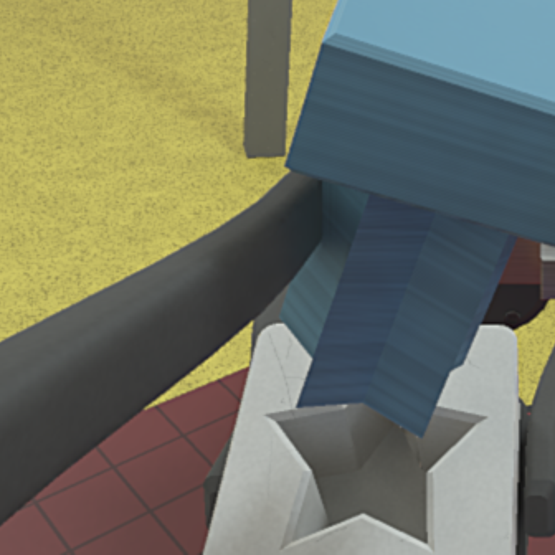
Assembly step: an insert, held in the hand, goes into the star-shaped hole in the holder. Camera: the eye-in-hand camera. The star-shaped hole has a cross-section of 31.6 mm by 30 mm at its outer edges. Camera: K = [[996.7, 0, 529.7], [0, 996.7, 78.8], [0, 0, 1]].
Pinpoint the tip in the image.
(369, 362)
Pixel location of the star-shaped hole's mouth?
(370, 450)
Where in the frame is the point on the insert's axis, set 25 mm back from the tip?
(423, 218)
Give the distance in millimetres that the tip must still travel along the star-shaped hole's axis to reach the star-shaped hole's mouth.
21 mm
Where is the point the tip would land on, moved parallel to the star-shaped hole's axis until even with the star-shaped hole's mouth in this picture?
(385, 436)
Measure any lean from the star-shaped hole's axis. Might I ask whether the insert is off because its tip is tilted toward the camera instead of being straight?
Yes
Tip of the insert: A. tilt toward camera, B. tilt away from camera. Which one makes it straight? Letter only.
B
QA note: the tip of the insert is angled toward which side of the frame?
Left
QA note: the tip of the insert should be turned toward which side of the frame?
Right
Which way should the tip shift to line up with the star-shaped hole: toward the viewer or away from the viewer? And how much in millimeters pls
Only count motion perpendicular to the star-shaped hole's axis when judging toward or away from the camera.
2 mm toward
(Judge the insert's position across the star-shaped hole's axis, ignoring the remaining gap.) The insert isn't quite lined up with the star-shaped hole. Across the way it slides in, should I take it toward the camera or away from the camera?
toward
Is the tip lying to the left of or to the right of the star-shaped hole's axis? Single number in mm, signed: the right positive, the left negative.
+3
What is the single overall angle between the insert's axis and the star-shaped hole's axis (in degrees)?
27
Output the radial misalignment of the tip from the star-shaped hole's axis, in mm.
3
